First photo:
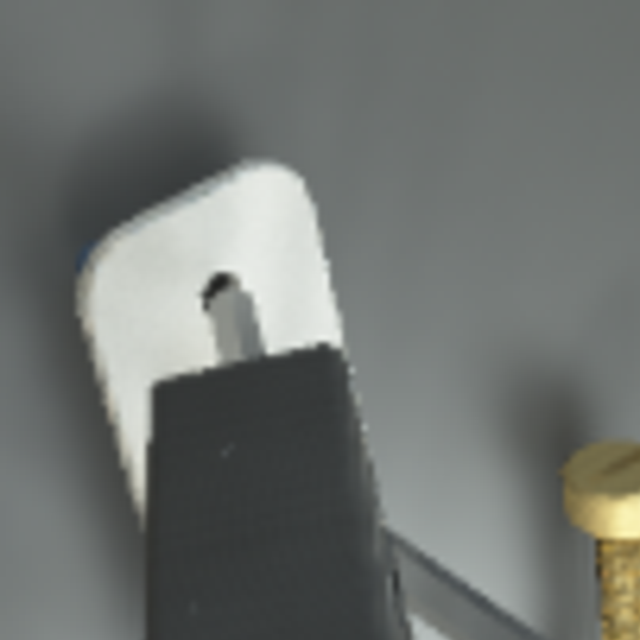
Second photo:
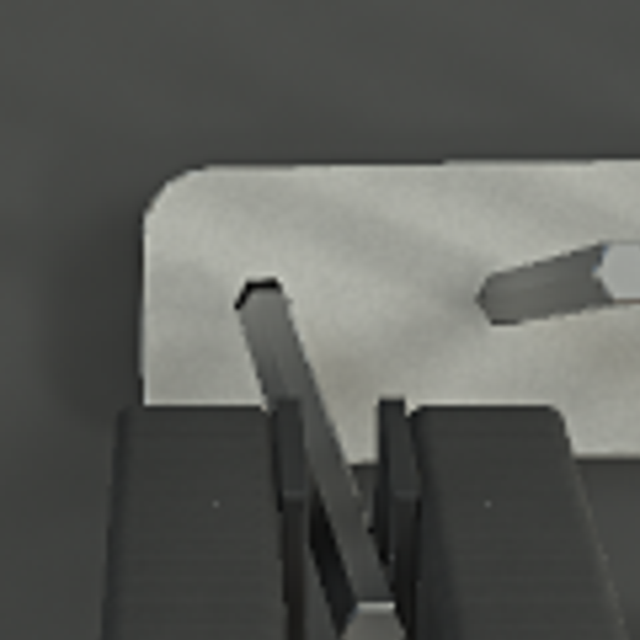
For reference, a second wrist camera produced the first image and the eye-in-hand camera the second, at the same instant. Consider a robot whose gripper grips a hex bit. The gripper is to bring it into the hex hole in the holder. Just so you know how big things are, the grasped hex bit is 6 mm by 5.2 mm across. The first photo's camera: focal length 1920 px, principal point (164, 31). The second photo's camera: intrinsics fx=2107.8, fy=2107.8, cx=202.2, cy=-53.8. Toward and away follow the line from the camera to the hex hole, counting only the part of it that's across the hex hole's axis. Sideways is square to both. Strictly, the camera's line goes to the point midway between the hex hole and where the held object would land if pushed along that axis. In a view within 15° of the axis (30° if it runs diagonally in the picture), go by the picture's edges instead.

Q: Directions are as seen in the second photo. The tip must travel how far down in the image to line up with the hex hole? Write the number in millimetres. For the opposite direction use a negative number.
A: -1.0
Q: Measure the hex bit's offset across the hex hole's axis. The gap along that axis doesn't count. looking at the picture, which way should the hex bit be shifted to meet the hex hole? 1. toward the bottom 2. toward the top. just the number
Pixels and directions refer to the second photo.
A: 2
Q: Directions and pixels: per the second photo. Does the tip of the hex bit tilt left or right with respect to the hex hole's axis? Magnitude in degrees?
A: left, 4°
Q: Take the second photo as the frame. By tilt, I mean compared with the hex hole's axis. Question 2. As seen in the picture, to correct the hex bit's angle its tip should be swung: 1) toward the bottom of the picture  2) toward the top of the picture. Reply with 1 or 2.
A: 1
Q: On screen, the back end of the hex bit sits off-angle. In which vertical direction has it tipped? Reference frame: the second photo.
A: Down
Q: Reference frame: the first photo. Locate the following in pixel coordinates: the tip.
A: (231, 307)
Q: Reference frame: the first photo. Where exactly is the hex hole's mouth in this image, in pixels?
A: (221, 293)
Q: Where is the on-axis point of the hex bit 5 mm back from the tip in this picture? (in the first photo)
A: (236, 332)
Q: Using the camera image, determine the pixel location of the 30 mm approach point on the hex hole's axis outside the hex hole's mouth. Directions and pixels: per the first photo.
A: (383, 392)
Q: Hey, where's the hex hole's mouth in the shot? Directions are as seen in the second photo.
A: (262, 304)
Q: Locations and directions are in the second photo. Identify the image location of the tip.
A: (265, 312)
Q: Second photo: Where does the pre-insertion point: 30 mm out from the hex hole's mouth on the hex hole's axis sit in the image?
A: (293, 290)
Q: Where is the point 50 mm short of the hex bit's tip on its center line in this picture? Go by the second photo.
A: (355, 581)
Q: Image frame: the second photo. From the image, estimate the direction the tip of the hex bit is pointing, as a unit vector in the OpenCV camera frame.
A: [-0.12, -0.28, 0.95]
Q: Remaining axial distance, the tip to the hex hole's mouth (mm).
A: 3.4 mm
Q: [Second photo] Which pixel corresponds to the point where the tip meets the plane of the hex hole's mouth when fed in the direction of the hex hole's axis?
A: (262, 313)
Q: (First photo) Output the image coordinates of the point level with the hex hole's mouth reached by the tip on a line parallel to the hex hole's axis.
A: (214, 296)
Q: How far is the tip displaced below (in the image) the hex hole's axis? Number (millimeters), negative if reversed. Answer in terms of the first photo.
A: 0.7
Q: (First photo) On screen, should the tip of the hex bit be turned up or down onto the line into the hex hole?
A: down
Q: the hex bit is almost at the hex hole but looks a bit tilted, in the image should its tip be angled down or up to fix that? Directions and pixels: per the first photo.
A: its tip should be angled down.
